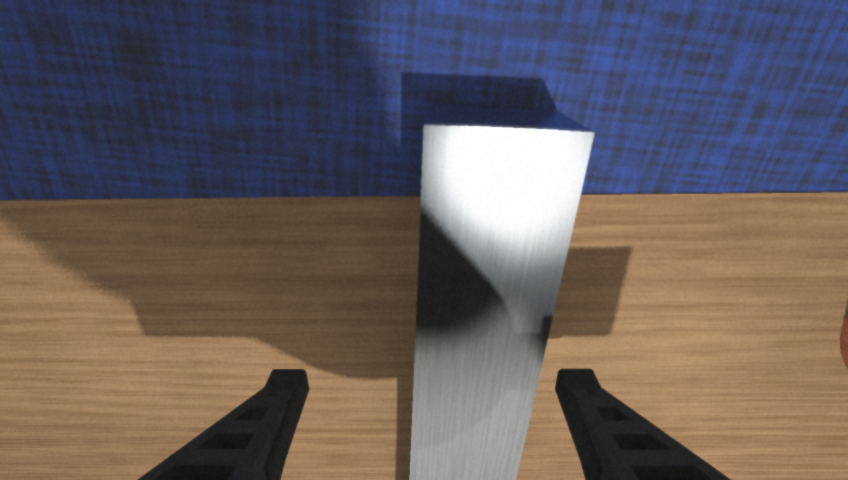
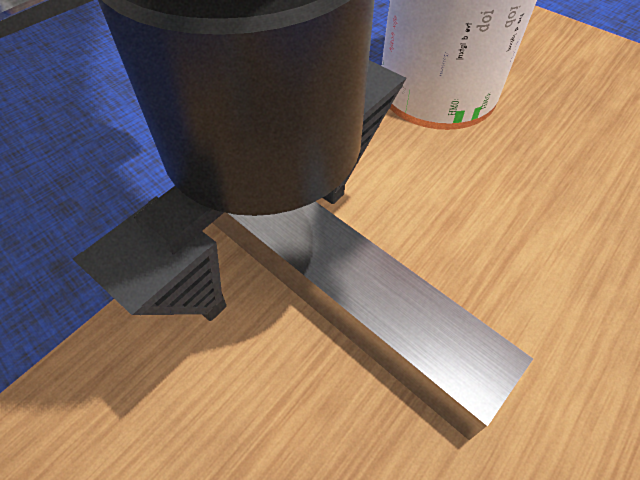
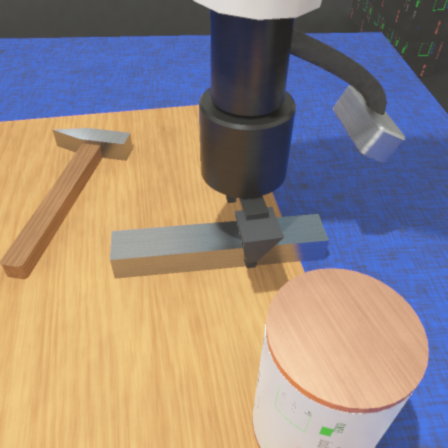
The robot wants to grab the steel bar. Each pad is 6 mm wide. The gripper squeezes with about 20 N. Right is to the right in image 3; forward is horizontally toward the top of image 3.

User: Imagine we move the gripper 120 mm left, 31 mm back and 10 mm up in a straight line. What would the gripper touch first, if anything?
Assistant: Nothing
